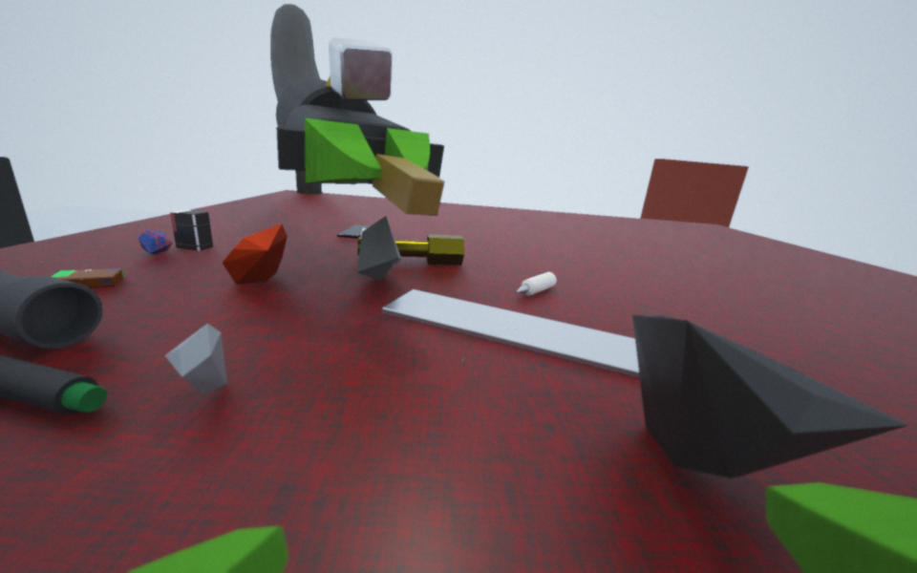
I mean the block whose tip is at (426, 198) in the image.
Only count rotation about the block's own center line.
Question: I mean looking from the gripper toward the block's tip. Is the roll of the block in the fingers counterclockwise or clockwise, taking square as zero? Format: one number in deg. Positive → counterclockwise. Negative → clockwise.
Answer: 4

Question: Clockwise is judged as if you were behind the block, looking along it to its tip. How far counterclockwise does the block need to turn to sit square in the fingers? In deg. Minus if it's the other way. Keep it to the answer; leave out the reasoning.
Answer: -4
